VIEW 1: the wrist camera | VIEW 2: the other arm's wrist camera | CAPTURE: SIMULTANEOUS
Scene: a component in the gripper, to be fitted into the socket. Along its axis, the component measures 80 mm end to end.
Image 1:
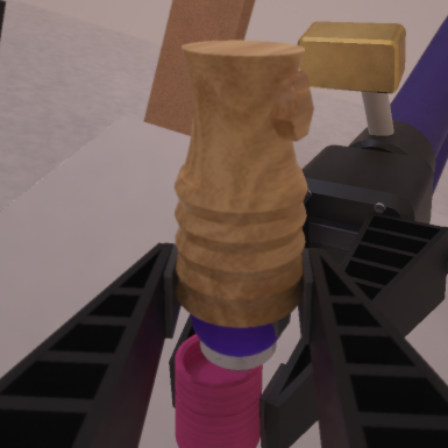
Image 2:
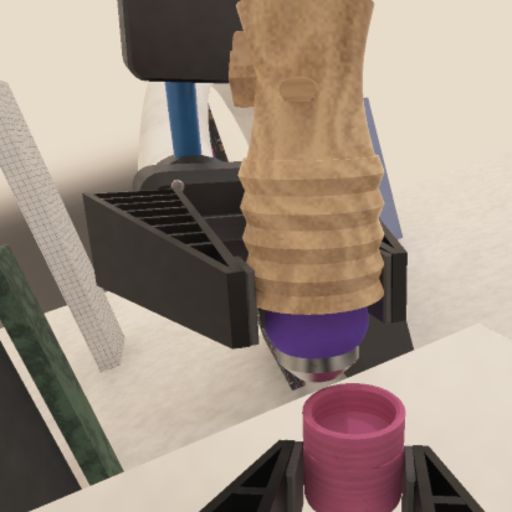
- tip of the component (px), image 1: [238, 356]
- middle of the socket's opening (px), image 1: [219, 355]
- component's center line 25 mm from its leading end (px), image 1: [239, 269]
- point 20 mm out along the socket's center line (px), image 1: [220, 288]
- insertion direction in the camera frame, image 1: [-0.02, 0.99, 0.17]
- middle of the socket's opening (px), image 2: [353, 407]
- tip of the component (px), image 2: [318, 372]
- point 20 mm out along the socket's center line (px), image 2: [354, 330]
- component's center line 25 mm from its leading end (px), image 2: [315, 273]
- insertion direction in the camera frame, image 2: [0.00, 0.94, 0.34]
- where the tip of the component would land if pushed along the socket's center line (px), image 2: [318, 394]
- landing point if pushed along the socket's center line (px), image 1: [237, 378]
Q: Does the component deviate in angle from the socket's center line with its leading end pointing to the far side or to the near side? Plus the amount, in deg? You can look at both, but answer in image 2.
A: 3° to the near side
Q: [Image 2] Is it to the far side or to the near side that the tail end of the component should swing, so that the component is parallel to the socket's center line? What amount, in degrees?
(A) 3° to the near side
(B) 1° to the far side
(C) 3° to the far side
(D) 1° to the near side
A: A
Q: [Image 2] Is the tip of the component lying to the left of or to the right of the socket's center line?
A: left
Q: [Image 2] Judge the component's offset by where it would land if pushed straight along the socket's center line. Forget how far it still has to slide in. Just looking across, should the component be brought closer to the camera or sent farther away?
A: closer
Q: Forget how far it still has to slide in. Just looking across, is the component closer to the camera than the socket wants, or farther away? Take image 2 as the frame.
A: farther away
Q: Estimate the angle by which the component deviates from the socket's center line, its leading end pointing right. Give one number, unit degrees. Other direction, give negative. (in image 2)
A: 1
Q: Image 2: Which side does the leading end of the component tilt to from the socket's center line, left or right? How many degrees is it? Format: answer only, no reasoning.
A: 1° right
